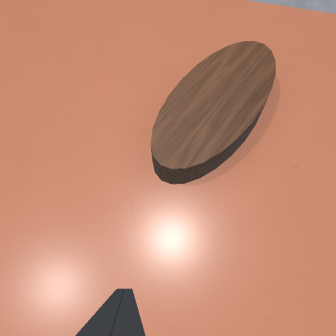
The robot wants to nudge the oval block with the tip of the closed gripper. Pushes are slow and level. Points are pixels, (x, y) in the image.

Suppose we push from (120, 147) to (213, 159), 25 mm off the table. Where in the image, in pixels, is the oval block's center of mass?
(214, 110)

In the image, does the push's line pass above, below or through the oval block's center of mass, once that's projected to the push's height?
Below it

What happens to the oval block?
It slides, and turns counterclockwise by about 30° (seen from above).
